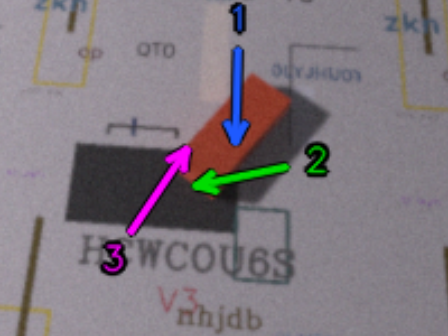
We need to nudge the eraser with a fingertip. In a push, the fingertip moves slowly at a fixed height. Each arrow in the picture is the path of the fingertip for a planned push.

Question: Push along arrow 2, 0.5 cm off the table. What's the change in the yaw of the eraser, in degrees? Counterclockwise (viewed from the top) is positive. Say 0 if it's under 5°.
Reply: -26
